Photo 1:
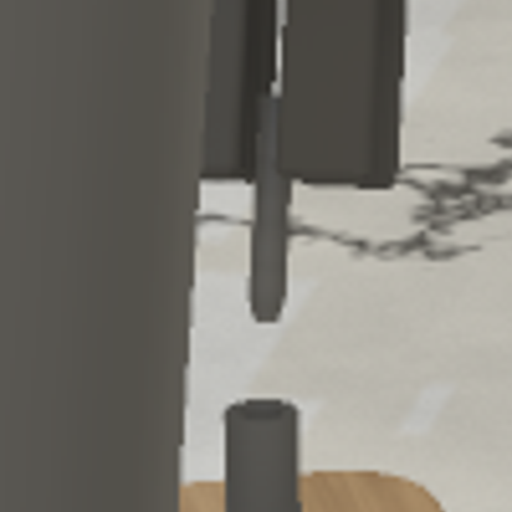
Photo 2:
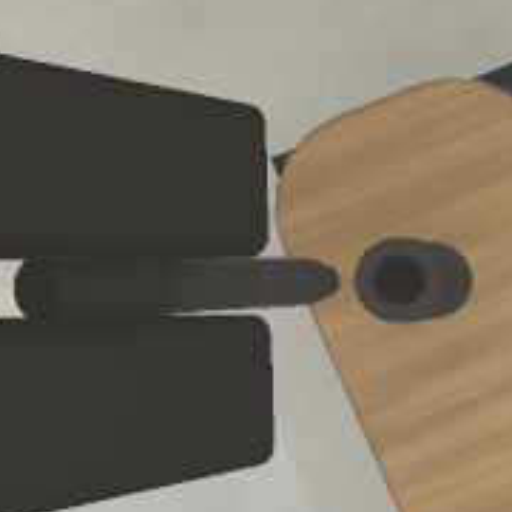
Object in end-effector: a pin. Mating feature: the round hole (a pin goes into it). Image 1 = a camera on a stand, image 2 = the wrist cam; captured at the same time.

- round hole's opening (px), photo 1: [261, 411]
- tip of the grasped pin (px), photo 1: [265, 321]
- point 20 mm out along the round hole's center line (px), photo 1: [257, 248]
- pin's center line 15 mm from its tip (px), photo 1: [272, 193]
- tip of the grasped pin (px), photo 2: [327, 280]
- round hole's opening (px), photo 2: [398, 280]
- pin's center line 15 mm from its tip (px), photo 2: [183, 285]
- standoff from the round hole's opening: 10.0 mm
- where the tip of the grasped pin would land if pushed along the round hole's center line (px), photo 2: [364, 280]
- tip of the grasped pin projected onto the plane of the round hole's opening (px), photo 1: [267, 401]
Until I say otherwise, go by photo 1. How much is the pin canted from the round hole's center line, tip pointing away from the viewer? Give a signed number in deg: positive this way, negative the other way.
-23
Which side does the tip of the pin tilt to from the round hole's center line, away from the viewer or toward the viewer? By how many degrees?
23° toward
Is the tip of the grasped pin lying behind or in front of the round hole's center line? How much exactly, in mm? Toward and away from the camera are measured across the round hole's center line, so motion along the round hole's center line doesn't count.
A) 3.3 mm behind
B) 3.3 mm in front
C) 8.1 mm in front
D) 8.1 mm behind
A
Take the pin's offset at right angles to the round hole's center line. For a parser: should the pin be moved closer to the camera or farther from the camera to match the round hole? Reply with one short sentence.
It should be moved closer to the camera.
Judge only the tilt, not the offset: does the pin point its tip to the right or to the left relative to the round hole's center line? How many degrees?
4° left
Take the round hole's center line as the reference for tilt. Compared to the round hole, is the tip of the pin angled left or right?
Left.
